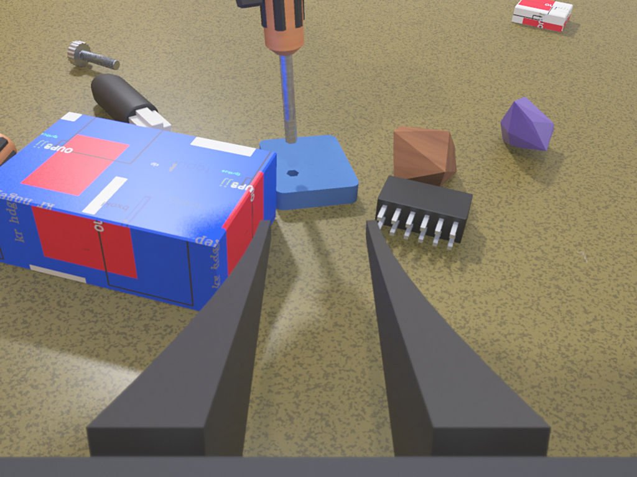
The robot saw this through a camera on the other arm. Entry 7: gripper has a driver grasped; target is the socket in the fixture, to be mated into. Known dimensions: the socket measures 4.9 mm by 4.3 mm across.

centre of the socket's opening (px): [292, 173]
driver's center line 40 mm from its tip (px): [284, 37]
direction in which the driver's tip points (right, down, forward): [0.03, 0.77, 0.64]
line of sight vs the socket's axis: 57°
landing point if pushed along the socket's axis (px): [290, 169]
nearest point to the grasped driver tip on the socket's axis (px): [293, 145]
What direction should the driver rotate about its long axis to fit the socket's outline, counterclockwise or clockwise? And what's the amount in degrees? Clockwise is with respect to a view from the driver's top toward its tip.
Can't tell exactly from this view: somewhere between 27° clockwise and 9° counterclockwise. I'd look again from closer, or from another side.
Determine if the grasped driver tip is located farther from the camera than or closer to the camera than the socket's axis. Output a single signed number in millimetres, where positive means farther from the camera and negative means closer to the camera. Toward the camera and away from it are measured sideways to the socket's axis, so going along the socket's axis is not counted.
2.5
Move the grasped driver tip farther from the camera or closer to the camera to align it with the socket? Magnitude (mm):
closer, 2.5 mm
